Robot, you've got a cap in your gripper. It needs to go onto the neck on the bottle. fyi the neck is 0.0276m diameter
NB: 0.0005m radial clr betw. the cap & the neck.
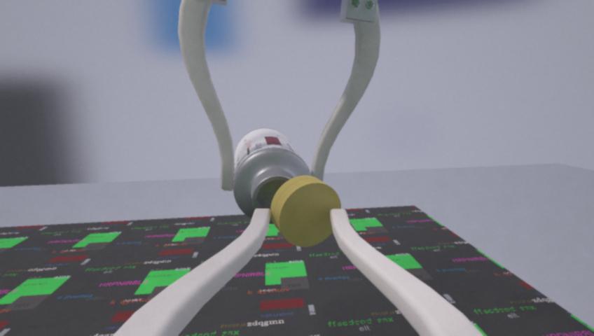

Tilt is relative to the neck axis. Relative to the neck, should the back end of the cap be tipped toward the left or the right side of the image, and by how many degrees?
Toward the left side, 13.4 degrees

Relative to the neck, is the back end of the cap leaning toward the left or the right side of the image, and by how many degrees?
Toward the right side, 13.4 degrees

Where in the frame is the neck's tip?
[277, 199]

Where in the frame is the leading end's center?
[300, 206]

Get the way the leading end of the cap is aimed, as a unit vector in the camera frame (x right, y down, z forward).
[-0.41, -0.28, 0.87]

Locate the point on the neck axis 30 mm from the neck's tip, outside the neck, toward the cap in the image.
[284, 223]

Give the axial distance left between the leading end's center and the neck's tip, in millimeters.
15 mm

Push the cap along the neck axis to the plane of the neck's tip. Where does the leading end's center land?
[296, 195]

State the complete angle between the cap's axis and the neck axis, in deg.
14.4°
